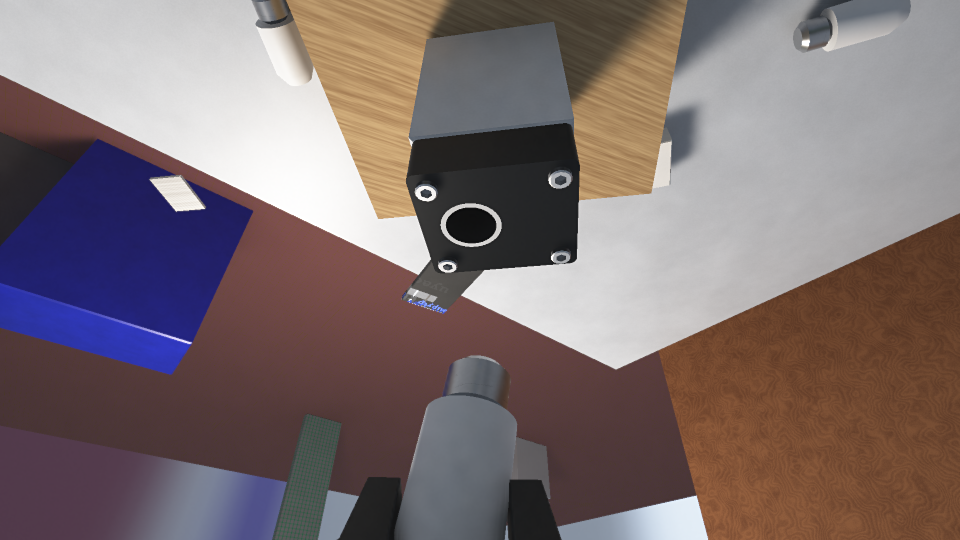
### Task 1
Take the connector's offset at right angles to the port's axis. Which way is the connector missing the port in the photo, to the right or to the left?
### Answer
It's missing it to the right.
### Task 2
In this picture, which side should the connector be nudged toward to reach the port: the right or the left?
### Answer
It should be nudged toward the left.
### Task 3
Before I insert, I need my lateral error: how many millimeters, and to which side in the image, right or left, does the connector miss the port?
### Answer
3.6 mm, right
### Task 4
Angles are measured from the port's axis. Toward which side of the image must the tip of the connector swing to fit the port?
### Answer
Left
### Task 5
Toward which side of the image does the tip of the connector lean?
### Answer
Right
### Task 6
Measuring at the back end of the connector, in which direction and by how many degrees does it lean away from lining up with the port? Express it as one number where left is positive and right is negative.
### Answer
+9°
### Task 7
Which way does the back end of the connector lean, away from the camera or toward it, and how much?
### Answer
Toward the camera, 5 degrees.
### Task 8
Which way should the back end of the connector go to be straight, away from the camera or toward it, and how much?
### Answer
Away from the camera, 5 degrees.
